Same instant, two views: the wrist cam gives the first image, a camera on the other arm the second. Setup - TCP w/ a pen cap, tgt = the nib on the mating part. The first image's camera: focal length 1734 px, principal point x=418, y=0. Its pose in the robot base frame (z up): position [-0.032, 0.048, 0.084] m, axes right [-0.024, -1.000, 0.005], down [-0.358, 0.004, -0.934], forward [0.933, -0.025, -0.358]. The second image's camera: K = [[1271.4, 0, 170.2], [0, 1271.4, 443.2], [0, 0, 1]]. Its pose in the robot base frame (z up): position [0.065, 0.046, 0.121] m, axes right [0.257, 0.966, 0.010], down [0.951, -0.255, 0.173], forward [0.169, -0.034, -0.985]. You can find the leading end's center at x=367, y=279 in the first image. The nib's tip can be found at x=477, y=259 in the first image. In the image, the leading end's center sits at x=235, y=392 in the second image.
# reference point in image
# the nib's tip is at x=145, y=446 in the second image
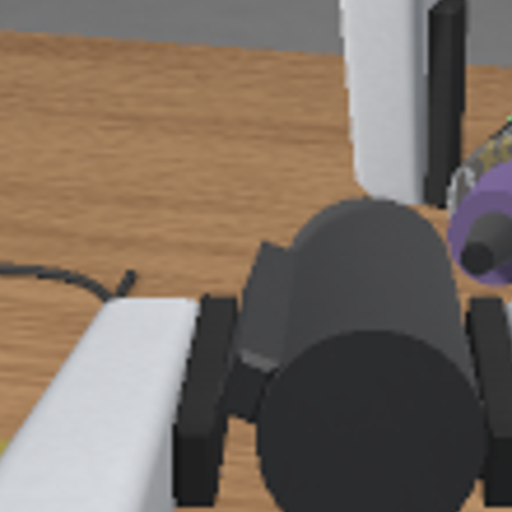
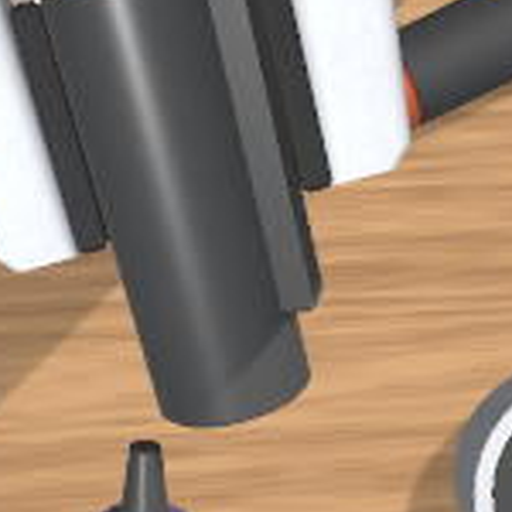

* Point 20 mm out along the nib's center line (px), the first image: x=412, y=332
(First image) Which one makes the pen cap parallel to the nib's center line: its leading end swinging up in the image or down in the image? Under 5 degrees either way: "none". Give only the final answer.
none
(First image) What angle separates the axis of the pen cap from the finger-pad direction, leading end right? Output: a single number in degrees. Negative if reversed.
0
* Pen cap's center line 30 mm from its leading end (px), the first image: x=370, y=422
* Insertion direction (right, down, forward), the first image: [0.24, -0.09, 0.97]
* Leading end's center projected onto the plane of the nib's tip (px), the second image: x=233, y=439
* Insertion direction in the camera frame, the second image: [-0.02, 0.91, 0.42]
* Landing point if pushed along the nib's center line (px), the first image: x=382, y=265
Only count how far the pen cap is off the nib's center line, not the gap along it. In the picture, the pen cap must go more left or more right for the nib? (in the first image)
More right
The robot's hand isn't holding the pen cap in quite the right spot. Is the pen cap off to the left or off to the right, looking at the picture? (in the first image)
It's off to the left.
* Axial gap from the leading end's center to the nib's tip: 4 mm
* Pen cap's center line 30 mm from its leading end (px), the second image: x=136, y=18
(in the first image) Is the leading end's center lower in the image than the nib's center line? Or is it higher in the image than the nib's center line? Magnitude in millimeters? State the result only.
Lower, 1 mm
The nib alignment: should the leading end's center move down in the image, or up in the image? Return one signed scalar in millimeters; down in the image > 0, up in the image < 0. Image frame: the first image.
-1
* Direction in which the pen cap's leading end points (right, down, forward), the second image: [0.26, 0.87, 0.42]
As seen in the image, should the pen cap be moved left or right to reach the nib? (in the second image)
Left
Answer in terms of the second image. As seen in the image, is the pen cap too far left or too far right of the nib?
Too far right
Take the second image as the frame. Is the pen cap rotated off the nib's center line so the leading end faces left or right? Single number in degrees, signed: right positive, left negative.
+16
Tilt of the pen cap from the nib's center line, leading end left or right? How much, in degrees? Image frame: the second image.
Right, 16 degrees
